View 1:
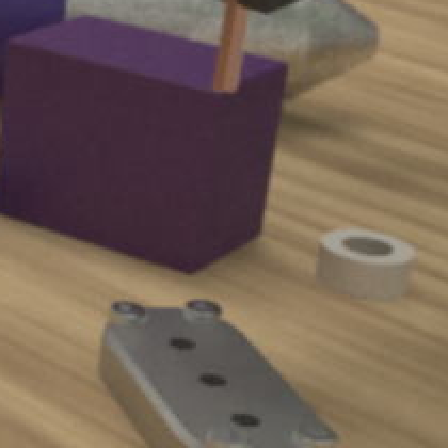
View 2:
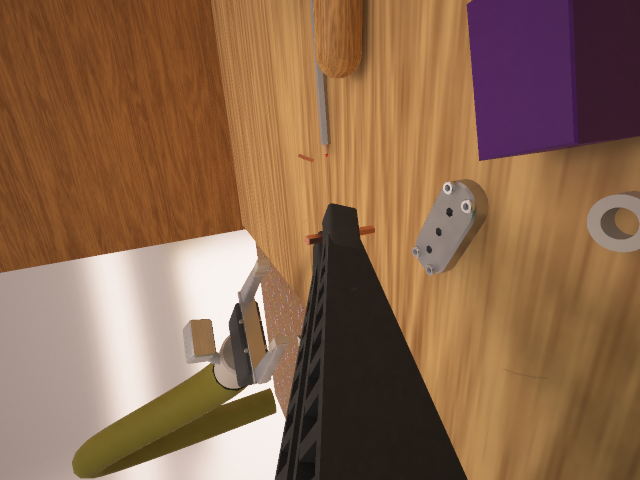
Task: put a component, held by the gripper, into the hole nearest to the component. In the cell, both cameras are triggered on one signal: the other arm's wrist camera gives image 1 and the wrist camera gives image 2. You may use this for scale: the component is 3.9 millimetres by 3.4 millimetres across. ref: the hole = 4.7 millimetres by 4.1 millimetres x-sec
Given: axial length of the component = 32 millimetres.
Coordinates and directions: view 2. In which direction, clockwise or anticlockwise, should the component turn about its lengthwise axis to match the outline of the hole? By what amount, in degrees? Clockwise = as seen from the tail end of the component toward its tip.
Unclear from this view: somewhere between 15° clockwise and 24° anticlockwise. I'd look again from closer, or from another side.
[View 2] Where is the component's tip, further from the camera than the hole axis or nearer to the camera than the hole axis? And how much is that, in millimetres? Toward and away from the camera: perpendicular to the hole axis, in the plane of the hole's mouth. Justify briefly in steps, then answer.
View 2: tip at x=372, y=229, hole at x=449, y=212
View 1: tip at x=224, y=90, hole at x=182, y=343
Let g be the gap along the axis, d the offset away from view 2's camera, and s the offset downward in view 2
s ≈ 0.7 mm
In view 2 it looks 31.3 mm out along the axis: 0.74 g + 0.67 d = 31.3
In view 1 it looks 38.7 mm out along the axis: 0.91 g - 0.39 d - 0.11 s = 38.7
Solving: g = 42.5 mm, d = -0.2 mm
Final answer: nearer, 0.2 mm
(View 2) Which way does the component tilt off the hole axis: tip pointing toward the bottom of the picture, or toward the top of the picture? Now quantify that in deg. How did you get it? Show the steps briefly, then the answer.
Tip at x=372, y=229
30 mm back along its center line: x=311, y=239
If it were straight, that would be at x=307, y=242
The difference has a component of 2.4 px toward the top of the picture
At about 2.57 px/mm, that's 2.4 / 2.57 = 0.9 mm
Its tail end leans asin(0.9 / 30) = 2° that way, so its tip points toward the bottom of the picture
Final answer: down, 2°
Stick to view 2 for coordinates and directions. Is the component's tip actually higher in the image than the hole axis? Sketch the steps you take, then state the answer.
Tip at x=372, y=229, hole at x=449, y=212
Gap along the axis ≈ 42.4 mm
Pushed straight in, it lands at x=449, y=213
Its miss has a component of 1.4 px toward the bottom of the picture
Scale that way ≈ 2.12 px/mm
Offset = 1.4 / 2.12 = 0.7 mm
Final answer: no
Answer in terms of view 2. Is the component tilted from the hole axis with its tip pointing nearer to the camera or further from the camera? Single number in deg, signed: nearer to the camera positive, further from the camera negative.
-9
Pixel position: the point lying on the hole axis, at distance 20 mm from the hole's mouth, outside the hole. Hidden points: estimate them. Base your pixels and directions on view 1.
x=199, y=228
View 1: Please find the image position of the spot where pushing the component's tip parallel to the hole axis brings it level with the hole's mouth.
x=186, y=344
